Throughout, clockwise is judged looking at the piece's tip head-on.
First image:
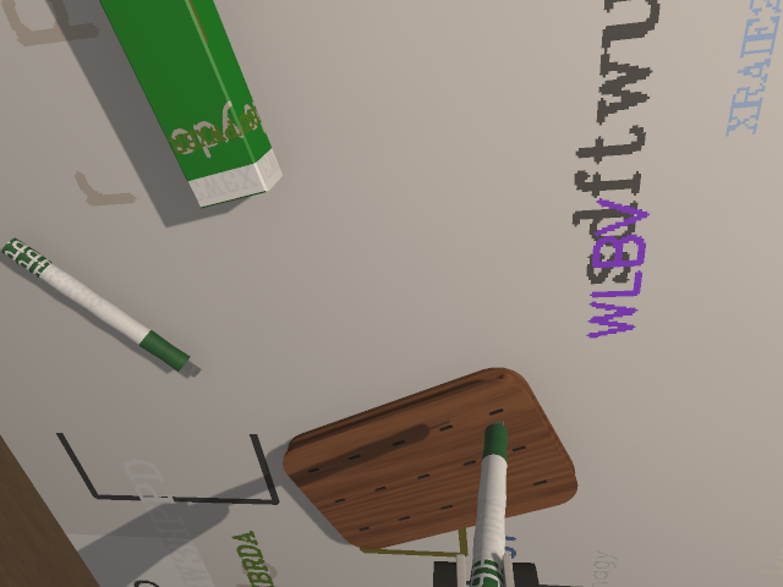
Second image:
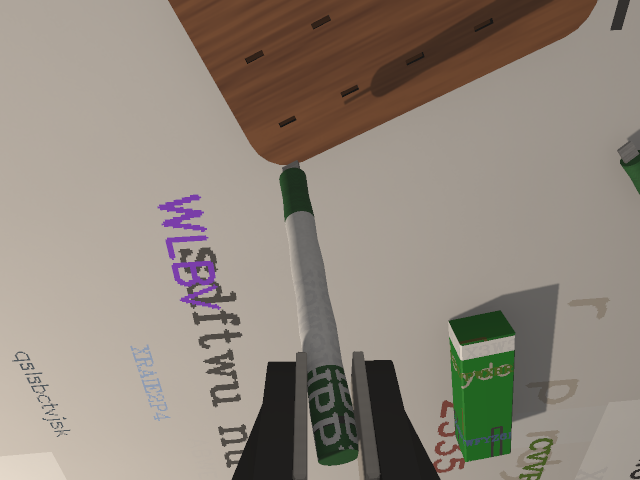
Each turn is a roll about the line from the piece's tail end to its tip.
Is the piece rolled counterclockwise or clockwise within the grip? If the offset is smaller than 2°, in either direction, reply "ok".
clockwise

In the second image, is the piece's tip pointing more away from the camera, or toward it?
away
